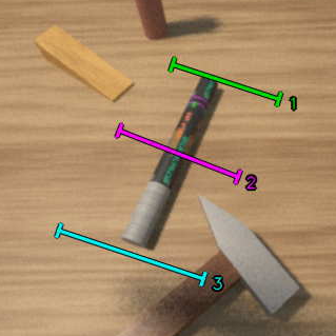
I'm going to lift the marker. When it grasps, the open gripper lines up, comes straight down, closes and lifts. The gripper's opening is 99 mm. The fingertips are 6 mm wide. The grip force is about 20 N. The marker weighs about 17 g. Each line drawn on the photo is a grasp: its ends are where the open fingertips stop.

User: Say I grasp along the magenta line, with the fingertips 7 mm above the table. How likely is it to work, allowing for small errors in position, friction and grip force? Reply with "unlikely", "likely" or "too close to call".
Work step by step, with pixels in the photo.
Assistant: Open fingertips: (119, 130) and (237, 176)
Way in: clear.
The fingers overlap it by 9 mm from their tips.
Width at the pads: 16 mm
Once gripped, the pads press on it about 5° from head-on.
Weight: about 17 g
Center of mass: (176, 151), 0 mm horizontally from the middle of where it's gripped
The pads can hold that.
Answer: likely
